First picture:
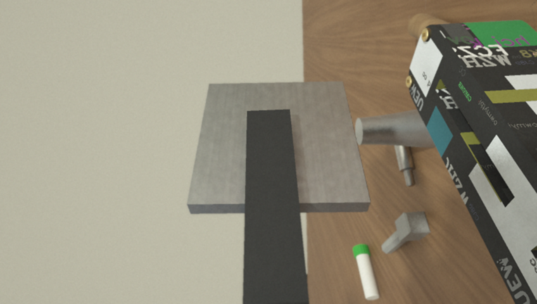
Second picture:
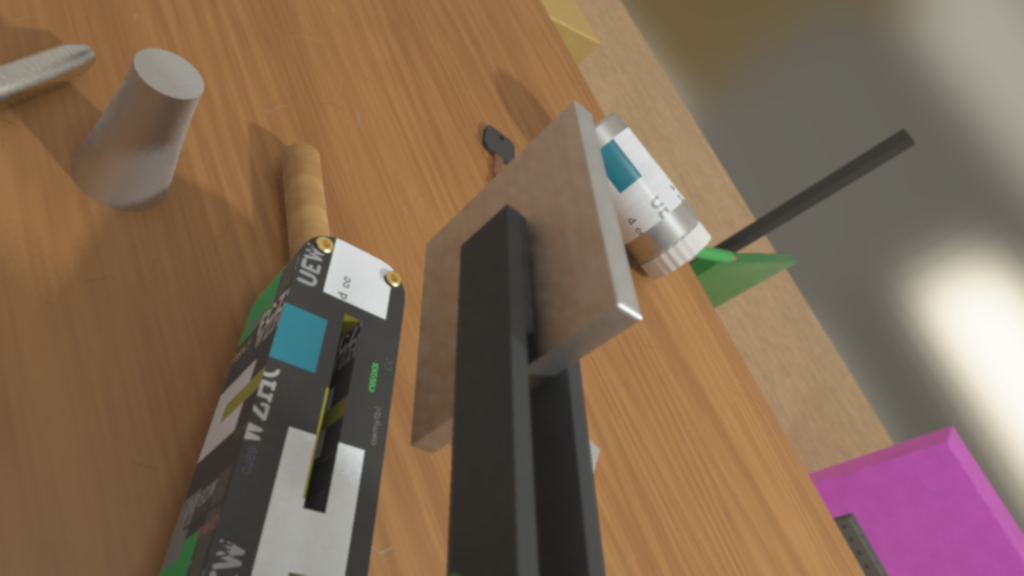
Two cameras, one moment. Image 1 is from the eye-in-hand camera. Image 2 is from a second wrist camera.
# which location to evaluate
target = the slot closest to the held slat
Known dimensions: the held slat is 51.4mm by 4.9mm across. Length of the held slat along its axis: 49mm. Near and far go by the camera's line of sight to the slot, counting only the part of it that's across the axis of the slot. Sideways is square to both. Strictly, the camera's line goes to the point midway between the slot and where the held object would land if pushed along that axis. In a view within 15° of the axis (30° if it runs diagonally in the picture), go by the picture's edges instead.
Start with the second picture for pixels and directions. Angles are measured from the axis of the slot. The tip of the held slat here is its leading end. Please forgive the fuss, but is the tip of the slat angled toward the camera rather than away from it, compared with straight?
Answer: Yes

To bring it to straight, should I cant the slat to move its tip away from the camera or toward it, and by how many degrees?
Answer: Tip away from the camera, 3°

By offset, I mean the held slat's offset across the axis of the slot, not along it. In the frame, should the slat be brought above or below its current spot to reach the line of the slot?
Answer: Above

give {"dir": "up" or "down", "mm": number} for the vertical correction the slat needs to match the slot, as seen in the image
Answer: {"dir": "up", "mm": 0.8}

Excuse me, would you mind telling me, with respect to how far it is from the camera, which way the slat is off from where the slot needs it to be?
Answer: Too far from the camera

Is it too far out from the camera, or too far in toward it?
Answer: Too far out from the camera, 0.9 mm.
